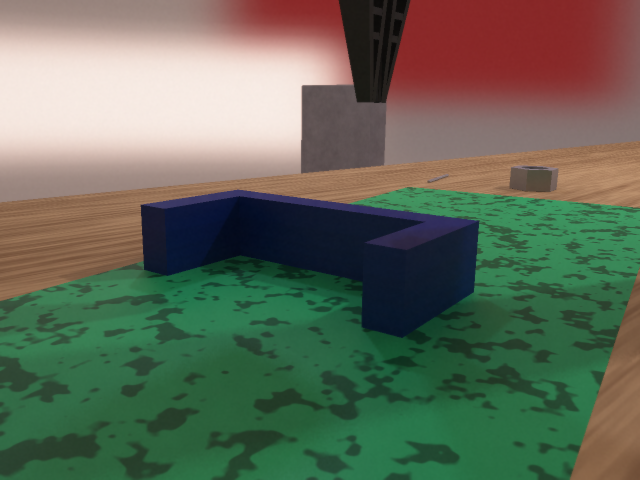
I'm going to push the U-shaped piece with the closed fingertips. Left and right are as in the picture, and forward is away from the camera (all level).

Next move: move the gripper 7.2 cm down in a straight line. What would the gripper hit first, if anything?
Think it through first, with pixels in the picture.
Path of the gripper's tip: [371, 102] to [365, 269]
Height above the table: 7.9 cm to 0.7 cm
After 4.9 cm, a finger hits the U-shaped piece at [376, 216].
Answer: The U-shaped piece
